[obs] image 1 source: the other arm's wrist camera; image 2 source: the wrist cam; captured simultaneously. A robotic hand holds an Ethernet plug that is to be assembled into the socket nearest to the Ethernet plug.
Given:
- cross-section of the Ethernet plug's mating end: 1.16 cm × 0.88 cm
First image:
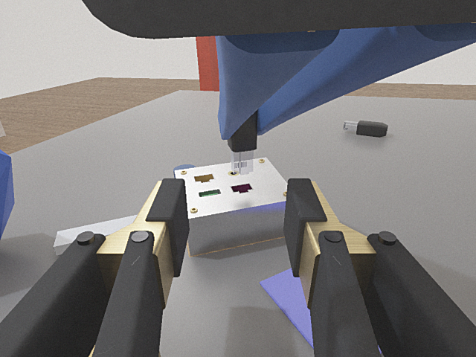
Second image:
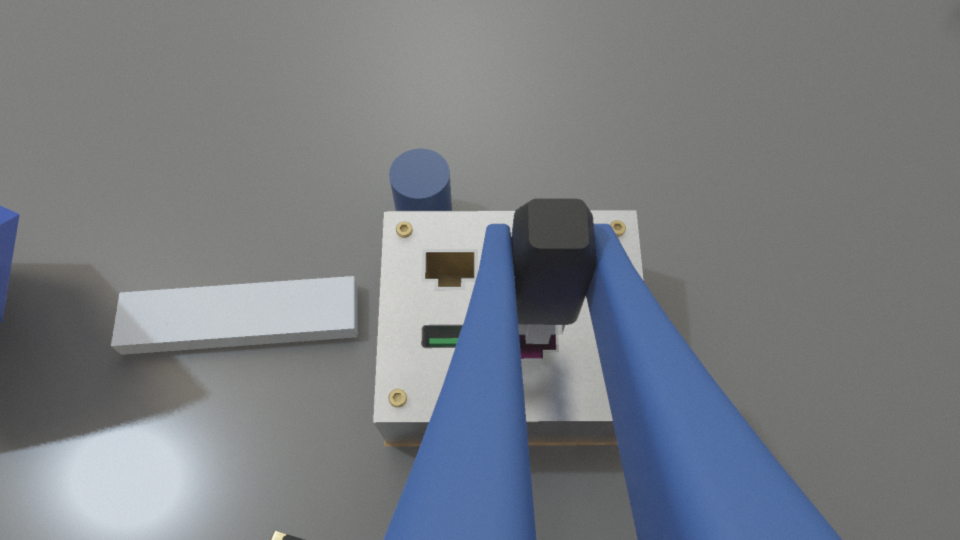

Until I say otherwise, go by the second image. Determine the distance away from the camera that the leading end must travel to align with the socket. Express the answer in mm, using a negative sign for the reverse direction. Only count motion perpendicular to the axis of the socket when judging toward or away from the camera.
0.5
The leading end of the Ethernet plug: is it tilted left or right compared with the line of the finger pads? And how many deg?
Left, 1°
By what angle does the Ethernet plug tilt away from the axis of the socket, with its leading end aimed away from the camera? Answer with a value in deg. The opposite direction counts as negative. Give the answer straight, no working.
-3
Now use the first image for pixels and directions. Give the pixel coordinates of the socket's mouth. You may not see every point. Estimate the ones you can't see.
(241, 187)
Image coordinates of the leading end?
(242, 170)
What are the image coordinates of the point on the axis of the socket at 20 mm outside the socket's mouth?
(241, 158)
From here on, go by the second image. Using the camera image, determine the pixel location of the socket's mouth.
(530, 335)
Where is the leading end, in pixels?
(536, 321)
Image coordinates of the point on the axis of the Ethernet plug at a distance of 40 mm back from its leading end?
(554, 238)
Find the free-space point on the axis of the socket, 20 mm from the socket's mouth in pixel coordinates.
(536, 306)
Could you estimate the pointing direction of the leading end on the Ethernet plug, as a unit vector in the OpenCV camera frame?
[-0.02, 0.44, 0.90]
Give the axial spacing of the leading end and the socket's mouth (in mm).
12.3 mm
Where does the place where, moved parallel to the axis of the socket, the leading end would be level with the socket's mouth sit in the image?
(532, 338)
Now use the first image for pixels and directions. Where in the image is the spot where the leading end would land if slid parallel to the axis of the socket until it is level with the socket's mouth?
(242, 188)
